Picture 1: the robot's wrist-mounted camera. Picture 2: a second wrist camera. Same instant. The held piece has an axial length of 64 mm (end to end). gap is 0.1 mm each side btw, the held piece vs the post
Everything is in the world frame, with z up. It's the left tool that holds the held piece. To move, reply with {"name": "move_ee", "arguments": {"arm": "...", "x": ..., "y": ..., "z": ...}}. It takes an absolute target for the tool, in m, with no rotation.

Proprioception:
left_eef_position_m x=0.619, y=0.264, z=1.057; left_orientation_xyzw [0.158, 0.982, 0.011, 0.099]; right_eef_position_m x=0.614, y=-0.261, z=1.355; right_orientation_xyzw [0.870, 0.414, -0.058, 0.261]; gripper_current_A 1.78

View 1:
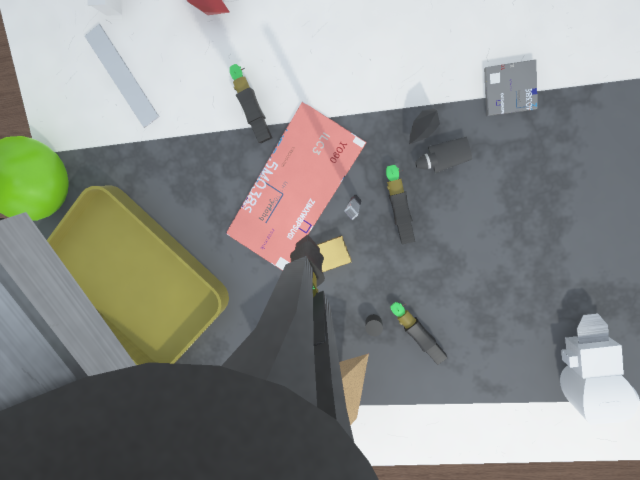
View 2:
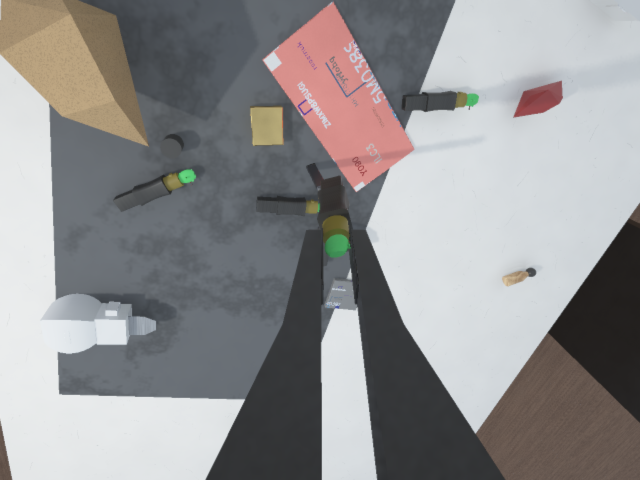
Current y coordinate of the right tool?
-0.261
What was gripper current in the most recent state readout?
1.78 A
